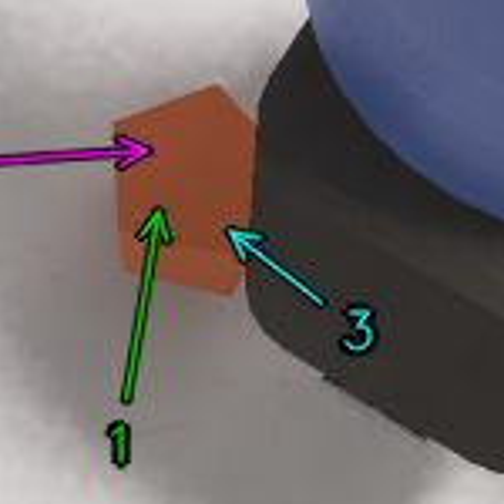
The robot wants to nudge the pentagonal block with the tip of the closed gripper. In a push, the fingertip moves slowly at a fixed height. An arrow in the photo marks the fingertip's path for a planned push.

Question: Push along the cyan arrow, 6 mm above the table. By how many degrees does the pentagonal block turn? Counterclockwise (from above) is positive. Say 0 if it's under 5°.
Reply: 0
